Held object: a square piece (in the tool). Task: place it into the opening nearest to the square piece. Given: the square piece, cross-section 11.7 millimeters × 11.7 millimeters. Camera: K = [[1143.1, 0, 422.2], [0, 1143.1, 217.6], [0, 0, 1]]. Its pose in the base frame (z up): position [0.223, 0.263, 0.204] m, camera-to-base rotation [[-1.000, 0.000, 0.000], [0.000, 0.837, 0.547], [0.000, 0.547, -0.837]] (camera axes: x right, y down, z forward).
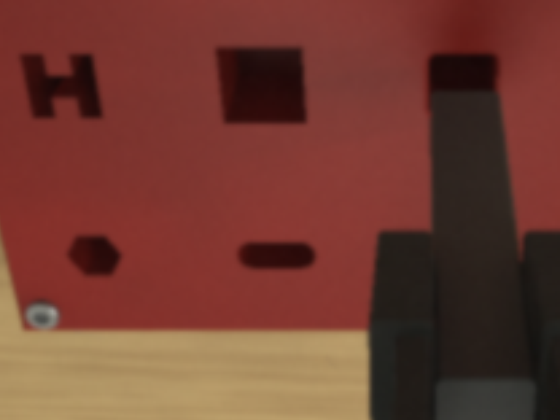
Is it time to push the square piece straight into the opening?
Yes. It's lined up and straight, so push it straight in.
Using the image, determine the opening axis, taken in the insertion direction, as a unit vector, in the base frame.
[0.00, 0.00, -1.00]
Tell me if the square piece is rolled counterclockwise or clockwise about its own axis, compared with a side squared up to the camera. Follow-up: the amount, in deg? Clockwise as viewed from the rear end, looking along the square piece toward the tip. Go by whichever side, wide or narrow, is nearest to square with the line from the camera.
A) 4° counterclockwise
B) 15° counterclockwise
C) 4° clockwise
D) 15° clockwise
C
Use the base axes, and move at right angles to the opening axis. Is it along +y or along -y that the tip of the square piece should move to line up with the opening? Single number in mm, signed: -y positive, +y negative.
0.0
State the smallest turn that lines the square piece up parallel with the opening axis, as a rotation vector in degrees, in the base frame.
[0, 0, 0]
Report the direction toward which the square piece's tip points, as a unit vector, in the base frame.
[0.00, 0.00, -1.00]
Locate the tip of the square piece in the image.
x=465, y=122
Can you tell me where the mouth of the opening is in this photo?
x=462, y=86
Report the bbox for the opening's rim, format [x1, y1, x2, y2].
[428, 55, 497, 116]
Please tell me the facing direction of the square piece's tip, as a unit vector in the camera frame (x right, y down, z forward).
[0.00, -0.55, 0.84]
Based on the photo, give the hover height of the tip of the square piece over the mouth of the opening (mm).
13.3 mm
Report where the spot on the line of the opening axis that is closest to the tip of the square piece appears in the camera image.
x=464, y=122
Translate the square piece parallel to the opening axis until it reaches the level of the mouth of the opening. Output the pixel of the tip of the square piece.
x=462, y=86
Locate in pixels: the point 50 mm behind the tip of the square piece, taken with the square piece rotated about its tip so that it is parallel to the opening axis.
x=476, y=305
